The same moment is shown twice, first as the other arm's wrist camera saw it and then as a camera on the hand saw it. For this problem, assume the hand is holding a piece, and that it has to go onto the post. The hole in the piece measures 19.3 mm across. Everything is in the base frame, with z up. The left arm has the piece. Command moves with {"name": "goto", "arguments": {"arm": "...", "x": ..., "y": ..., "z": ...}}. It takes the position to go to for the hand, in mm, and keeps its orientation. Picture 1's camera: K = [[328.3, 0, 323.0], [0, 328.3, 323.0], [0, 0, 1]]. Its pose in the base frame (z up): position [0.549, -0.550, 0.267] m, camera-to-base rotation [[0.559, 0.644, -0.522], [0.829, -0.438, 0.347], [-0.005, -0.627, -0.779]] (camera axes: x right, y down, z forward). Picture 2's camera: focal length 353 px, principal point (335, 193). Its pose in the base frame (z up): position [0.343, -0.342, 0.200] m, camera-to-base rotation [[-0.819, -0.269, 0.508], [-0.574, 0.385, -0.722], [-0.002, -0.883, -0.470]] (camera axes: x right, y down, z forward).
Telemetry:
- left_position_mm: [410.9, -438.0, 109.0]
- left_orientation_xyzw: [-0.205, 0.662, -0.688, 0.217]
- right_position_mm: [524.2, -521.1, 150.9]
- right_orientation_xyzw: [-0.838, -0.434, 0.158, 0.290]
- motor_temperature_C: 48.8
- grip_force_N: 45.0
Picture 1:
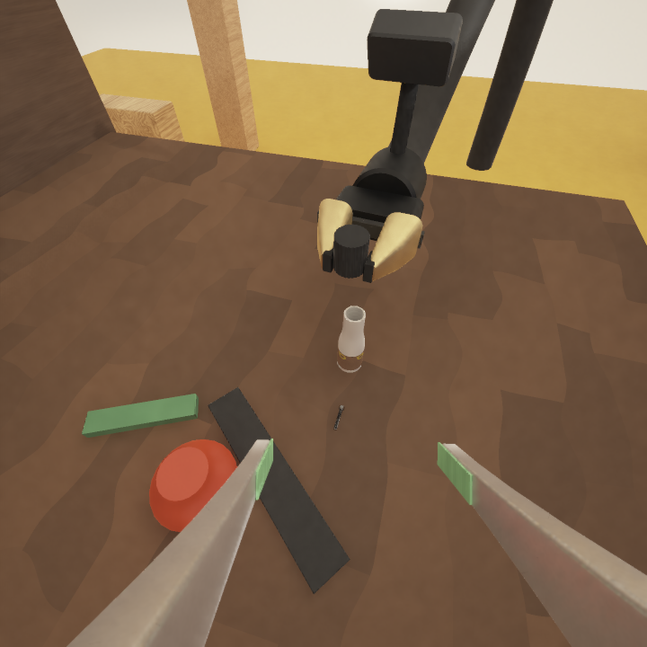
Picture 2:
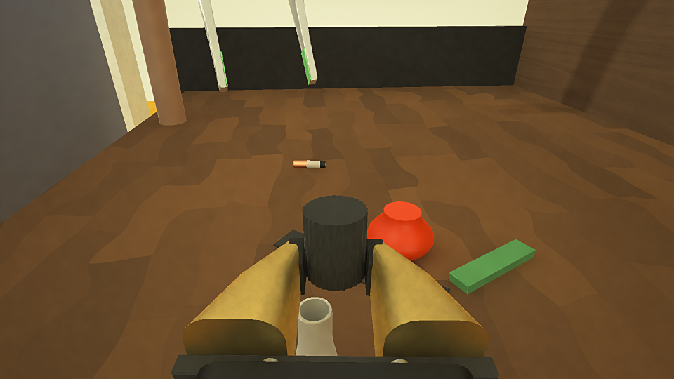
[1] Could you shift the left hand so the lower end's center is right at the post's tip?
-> {"name": "goto", "arguments": {"arm": "left", "x": 426.8, "y": -442.7, "z": 74.1}}
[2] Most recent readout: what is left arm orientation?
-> [-0.205, 0.662, -0.688, 0.217]
